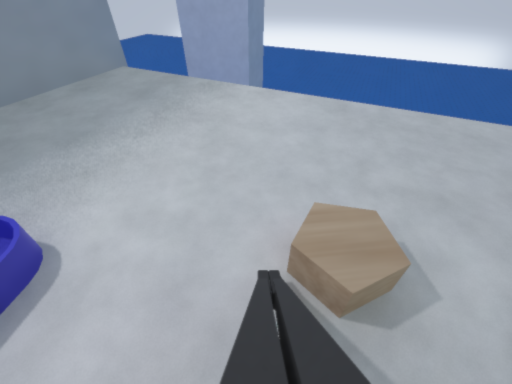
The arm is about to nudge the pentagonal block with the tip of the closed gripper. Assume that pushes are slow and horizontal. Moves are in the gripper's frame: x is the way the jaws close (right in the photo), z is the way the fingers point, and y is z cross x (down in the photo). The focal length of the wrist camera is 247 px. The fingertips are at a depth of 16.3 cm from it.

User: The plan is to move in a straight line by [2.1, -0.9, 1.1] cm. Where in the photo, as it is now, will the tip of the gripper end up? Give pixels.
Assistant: [297, 257]

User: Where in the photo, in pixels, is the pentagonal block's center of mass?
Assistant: [341, 253]

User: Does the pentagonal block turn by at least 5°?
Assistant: Yes
